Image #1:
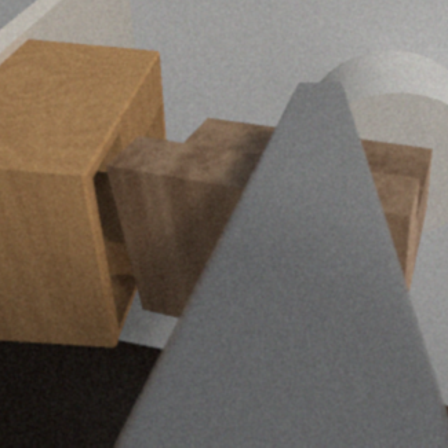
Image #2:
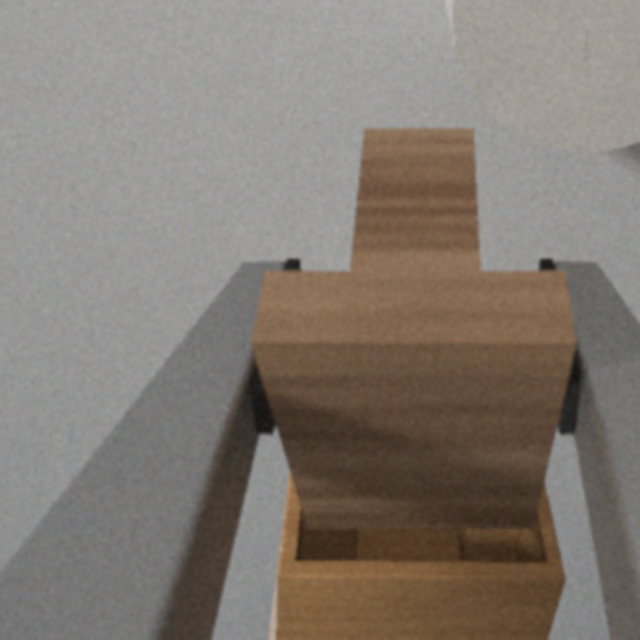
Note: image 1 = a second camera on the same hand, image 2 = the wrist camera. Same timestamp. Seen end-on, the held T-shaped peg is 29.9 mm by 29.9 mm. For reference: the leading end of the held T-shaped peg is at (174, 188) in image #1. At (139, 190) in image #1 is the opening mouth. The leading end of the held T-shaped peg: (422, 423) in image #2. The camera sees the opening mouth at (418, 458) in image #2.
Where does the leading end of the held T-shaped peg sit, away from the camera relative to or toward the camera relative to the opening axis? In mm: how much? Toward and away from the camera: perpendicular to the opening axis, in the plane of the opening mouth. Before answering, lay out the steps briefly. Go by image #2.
Image #2: leading end at (422, 423), opening at (418, 458)
Image #1: leading end at (174, 188), opening at (139, 190)
Let g be the gap along the axis, d the offset away from image #2's camera, and s the offset to the right in image #2
s ≈ -0.2 mm
In image #2 it looks 4.8 mm out along the axis: 0.65 g + 0.76 d = 4.8
In image #1 it looks 5.8 mm out along the axis: 0.96 g + 0.22 d + 0.15 s = 5.8
Solving: g = 5.8 mm, d = 1.4 mm
So: Away, 1.4 mm
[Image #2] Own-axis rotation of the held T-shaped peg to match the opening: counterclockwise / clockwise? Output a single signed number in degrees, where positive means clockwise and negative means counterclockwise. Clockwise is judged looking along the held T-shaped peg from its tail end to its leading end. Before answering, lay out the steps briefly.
Across its leading end, its midline runs from (319, 423) to (524, 423)
Matched to the opening, that would run from (319, 428) to (524, 419)
So it's rolled about 3° clockwise
So: -3
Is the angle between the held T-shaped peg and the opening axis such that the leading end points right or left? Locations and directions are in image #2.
Right
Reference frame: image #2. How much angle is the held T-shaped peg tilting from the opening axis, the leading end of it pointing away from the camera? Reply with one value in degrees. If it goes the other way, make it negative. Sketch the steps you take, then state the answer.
Leading end at (422, 423)
30 mm back along its center line: (418, 300)
If it were straight, that would be at (445, 255)
The difference has a component of 40.6 px toward the camera
At about 4.9 px/mm, that's 40.6 / 4.9 = 8.3 mm
Its tail end leans asin(8.3 / 30) = 16° that way, so its leading end points away from the camera
So: 16
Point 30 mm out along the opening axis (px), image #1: (308, 204)
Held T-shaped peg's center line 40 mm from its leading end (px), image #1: (393, 226)
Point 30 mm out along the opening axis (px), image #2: (440, 298)
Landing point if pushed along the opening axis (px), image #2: (418, 450)
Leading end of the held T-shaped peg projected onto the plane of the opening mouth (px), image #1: (141, 185)
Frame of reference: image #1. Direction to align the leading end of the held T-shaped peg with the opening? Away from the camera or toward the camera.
Toward
